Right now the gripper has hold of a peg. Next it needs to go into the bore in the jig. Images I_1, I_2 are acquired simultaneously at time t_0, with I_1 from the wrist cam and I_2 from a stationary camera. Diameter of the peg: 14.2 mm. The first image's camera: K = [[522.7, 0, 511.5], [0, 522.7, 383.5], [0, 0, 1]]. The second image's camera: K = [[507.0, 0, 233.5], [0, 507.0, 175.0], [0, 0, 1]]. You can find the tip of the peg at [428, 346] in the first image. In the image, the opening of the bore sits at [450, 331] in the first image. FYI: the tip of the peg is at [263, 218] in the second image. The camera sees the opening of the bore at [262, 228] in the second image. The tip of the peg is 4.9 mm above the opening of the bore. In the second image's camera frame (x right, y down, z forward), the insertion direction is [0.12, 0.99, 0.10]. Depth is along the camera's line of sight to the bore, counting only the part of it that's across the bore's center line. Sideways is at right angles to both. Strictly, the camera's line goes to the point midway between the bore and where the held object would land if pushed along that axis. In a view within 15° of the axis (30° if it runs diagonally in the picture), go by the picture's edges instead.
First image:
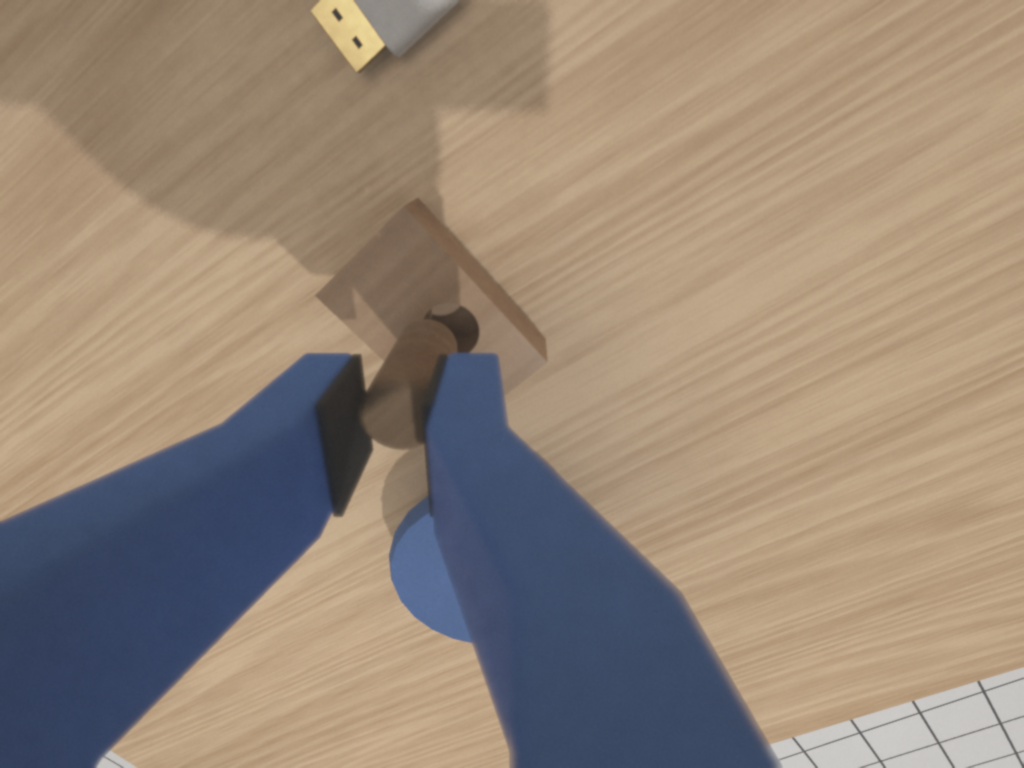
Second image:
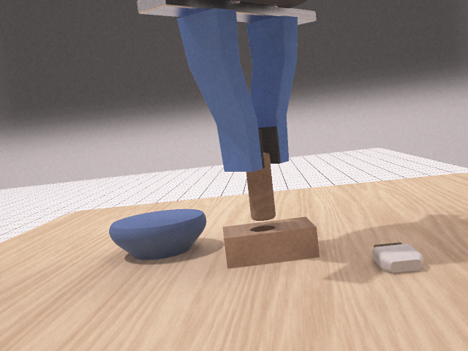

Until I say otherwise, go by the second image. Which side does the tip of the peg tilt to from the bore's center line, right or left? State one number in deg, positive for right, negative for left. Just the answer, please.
0
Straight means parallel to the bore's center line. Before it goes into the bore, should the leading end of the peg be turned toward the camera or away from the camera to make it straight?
toward
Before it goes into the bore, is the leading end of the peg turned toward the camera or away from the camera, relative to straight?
away
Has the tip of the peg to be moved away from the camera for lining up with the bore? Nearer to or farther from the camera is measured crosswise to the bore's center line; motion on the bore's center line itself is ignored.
No
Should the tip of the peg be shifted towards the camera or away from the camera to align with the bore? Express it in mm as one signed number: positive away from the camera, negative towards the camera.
-5.1
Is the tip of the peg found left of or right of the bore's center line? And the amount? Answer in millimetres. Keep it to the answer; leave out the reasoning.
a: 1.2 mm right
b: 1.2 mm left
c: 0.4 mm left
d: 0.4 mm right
a
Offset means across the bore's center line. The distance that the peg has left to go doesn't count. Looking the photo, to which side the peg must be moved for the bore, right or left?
Left
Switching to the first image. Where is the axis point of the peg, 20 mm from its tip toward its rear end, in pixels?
[414, 379]
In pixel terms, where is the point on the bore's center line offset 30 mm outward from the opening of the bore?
[429, 383]
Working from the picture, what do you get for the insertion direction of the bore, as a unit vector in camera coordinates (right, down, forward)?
[0.03, -0.44, 0.90]
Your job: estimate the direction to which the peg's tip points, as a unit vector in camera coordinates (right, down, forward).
[0.00, -0.41, 0.91]
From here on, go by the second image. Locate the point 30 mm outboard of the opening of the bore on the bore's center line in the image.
[256, 176]
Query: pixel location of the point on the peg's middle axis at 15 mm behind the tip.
[260, 192]
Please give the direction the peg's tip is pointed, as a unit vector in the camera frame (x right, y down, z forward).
[0.11, 0.98, 0.14]
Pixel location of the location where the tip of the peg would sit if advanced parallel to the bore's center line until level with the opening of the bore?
[264, 226]
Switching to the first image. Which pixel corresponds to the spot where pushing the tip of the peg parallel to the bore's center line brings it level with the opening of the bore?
[431, 339]
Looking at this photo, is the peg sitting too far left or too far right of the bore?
It's sitting too far left.
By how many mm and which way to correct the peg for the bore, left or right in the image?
3.5 mm right
